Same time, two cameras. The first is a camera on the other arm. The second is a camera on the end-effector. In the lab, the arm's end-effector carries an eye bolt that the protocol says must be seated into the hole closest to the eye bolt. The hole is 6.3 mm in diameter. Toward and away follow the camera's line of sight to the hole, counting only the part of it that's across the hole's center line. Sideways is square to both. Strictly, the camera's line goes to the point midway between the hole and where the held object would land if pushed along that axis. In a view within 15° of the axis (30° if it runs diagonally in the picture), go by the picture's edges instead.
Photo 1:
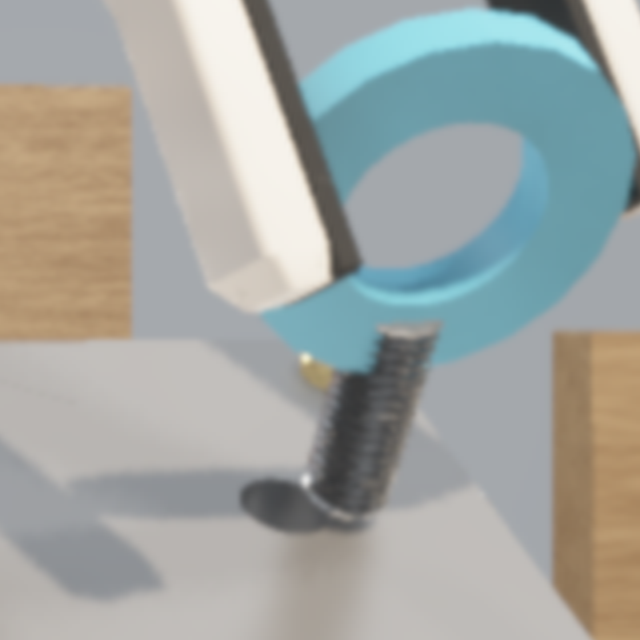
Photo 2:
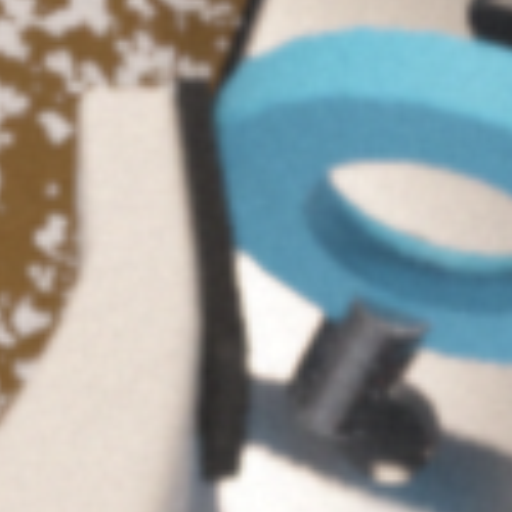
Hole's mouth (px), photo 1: (285, 506)
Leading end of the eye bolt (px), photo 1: (345, 489)
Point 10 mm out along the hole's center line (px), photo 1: (317, 380)
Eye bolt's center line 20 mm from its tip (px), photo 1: (415, 251)
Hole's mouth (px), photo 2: (388, 428)
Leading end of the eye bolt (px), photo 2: (334, 391)
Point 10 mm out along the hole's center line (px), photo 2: (415, 383)
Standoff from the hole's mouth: 1.6 mm
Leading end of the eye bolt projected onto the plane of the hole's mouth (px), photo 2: (331, 398)
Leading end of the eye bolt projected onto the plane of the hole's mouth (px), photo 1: (340, 509)

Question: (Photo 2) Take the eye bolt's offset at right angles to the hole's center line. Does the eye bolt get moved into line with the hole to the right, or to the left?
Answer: right

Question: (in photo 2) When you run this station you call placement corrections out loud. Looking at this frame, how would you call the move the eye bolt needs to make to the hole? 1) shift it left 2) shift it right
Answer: 2

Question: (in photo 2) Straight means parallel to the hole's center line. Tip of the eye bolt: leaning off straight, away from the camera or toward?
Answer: Toward

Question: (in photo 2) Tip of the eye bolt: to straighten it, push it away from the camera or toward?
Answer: Away

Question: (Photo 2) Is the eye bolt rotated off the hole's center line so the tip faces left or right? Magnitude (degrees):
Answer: 2° left

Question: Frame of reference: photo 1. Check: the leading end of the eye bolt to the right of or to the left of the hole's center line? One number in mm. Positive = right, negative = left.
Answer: 3.5

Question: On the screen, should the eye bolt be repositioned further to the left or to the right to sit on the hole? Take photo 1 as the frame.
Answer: It should be repositioned further to the left.
